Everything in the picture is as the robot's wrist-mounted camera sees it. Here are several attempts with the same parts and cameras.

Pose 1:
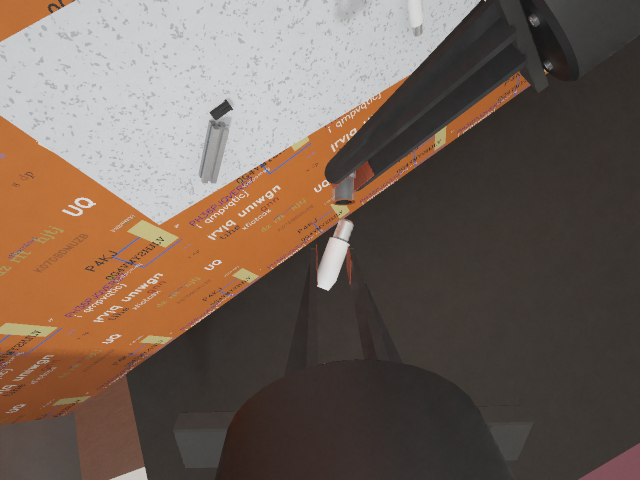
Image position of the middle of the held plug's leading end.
(347, 220)
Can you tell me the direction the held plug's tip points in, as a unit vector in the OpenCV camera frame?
[0.36, -0.92, 0.14]

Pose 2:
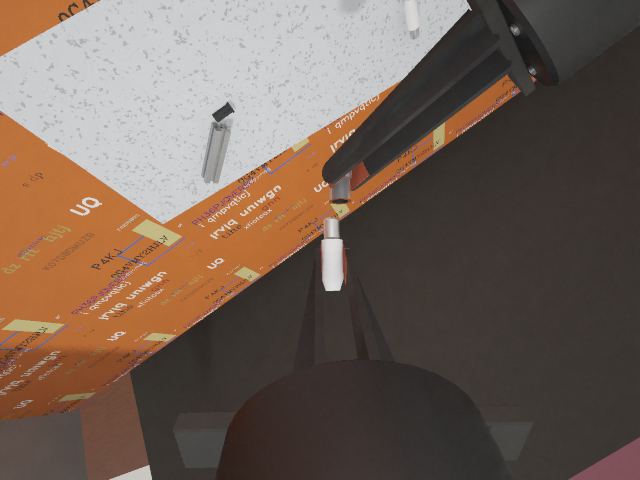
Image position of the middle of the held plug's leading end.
(331, 218)
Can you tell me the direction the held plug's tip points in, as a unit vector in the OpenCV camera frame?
[-0.02, -0.99, 0.15]

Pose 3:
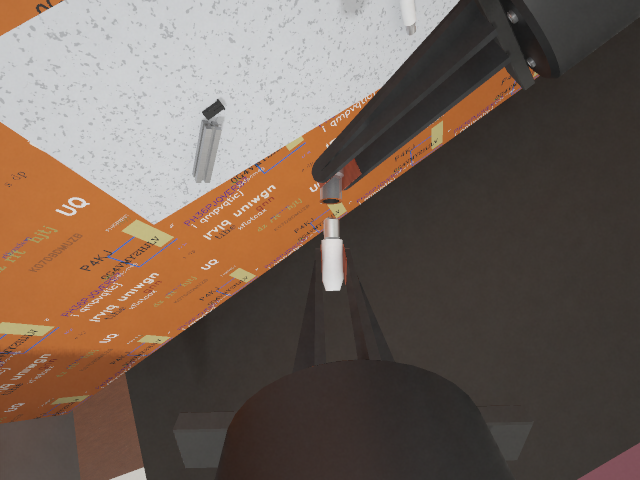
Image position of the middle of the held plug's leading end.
(331, 218)
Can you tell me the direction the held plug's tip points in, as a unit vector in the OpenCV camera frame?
[-0.02, -0.99, 0.15]

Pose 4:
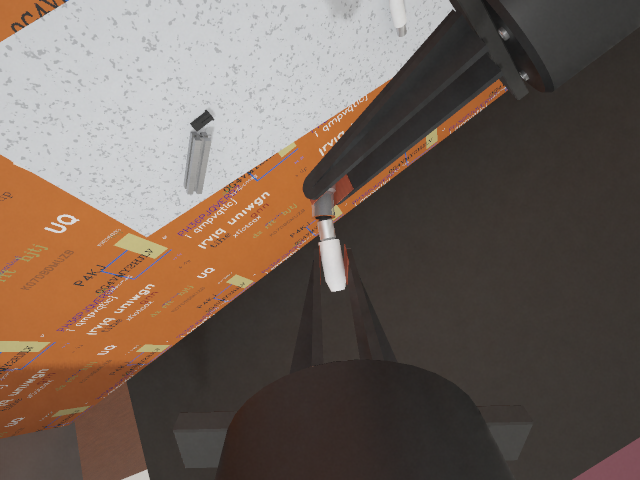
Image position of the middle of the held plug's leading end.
(324, 218)
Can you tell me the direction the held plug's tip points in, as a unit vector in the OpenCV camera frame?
[-0.19, -0.98, 0.08]
